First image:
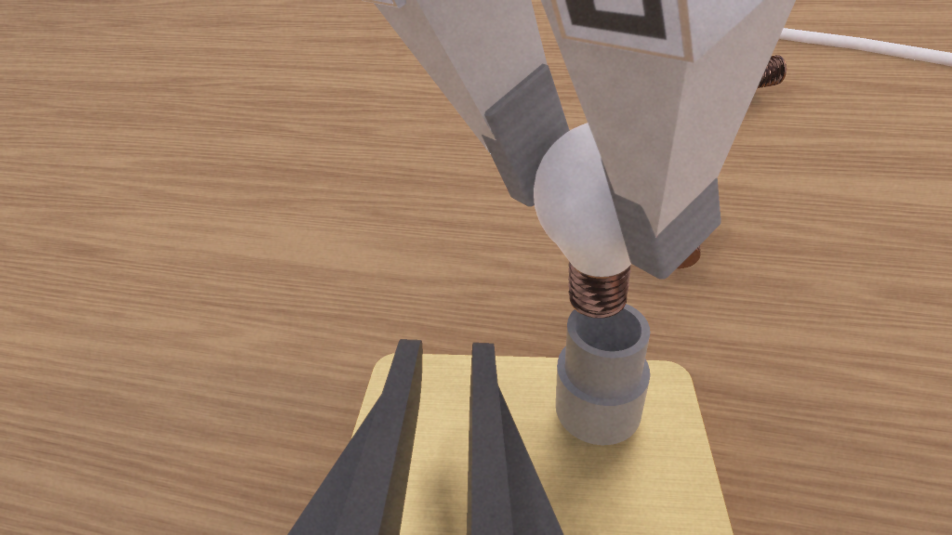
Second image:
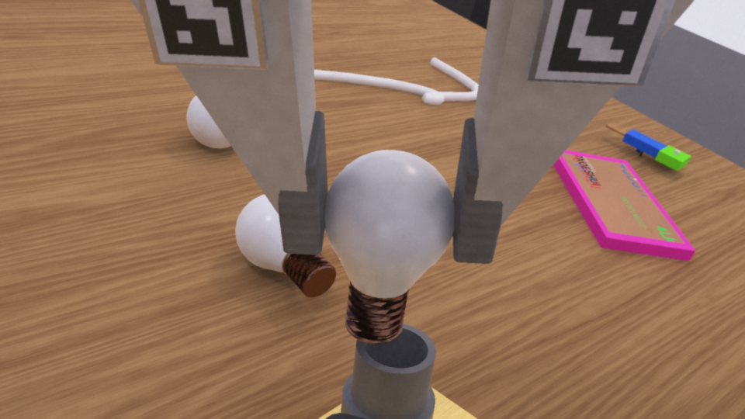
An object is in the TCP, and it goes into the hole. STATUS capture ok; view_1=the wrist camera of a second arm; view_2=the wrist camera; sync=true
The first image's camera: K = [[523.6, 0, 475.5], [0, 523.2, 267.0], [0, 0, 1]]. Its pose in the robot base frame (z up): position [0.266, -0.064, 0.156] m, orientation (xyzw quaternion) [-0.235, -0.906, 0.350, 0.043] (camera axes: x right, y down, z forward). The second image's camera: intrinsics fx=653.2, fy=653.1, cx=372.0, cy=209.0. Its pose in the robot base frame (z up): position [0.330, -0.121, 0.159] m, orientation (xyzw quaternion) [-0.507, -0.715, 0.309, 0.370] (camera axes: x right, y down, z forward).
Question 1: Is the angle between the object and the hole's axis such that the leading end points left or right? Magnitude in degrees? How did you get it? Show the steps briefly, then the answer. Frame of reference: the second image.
Leading end at [373, 326]
30 mm back along its center line: [388, 219]
If it were straight, that would be at [387, 214]
The difference has a component of 2.5 px right
At about 4.62 px/mm, that's 2.5 / 4.62 = 0.5 mm
Its back end leans asin(0.5 / 30) = 1° that way, so its leading end points left
=> 1° left

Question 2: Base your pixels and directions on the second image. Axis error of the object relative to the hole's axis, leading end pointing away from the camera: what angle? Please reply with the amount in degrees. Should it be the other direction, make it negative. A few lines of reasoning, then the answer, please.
Leading end at [373, 326]
30 mm back along its center line: [388, 219]
If it were straight, that would be at [387, 214]
The difference has a component of 3.9 px towards the camera
At about 2.1 px/mm, that's 3.9 / 2.1 = 1.9 mm
Its back end leans asin(1.9 / 30) = 4° that way, so its leading end points away from the camera
=> 4

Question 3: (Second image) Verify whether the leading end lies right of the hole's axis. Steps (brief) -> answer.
Leading end at [373, 326], hole at [396, 346]
Gap along the axis ≈ 3.6 mm
Pushed straight in, it lands at [371, 338]
Its miss has a component of 25.3 px left
Scale that way ≈ 4.19 px/mm
Offset = 25.3 / 4.19 = 6.0 mm
=> No

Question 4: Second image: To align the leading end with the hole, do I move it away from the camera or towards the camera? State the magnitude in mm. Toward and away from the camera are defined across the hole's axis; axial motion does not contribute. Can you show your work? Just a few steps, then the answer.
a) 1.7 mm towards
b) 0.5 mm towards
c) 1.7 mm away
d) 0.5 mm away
The second image: leading end at [373, 326], hole at [396, 346]
The first image: leading end at [597, 298], hole at [608, 326]
Let g be the gap along the axis, d the offset away from the second image's camera, and s the offset to the right in the second image
s ≈ -6.0 mm
In the second image it looks 3.9 mm out along the axis: 0.79 g + 0.62 d + 0.01 s = 3.9
In the first image it looks -3.3 mm across the axis (right is positive): 0.67 d + 0.74 s = -3.3
Solving: g = 3.7 mm, d = 1.7 mm
=> a

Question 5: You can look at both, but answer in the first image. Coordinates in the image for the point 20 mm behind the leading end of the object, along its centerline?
[601, 234]

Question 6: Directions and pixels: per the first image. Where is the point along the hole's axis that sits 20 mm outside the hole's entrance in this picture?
[616, 261]

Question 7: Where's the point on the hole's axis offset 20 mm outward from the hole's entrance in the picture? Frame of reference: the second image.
[406, 275]

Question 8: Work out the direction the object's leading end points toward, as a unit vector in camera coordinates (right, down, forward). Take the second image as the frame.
[-0.11, 0.86, 0.50]

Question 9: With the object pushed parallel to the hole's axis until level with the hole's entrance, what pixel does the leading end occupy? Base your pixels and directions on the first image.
[596, 309]
